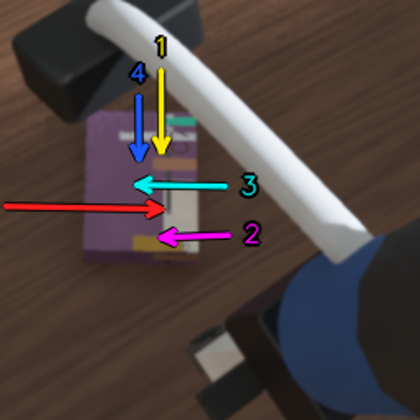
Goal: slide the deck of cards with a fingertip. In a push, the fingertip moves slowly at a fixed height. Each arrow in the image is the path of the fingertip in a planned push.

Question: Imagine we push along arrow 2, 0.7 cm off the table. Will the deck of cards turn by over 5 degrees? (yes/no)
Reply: yes
